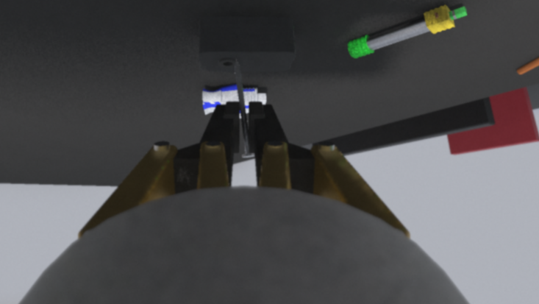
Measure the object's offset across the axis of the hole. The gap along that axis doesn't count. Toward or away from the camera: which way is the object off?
Toward the camera

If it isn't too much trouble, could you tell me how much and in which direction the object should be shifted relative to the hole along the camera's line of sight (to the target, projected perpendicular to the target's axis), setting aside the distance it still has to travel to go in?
9.7 mm away from the camera

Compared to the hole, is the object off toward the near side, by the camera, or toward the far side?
Toward the near side, 9.7 mm.

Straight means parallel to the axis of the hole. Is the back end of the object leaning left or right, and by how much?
Right, 6°

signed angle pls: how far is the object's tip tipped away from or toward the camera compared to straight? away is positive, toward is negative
-3°

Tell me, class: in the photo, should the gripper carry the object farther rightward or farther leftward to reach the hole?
It should carry it farther leftward.

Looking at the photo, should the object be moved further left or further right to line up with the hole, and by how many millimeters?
Further left, 4.1 mm
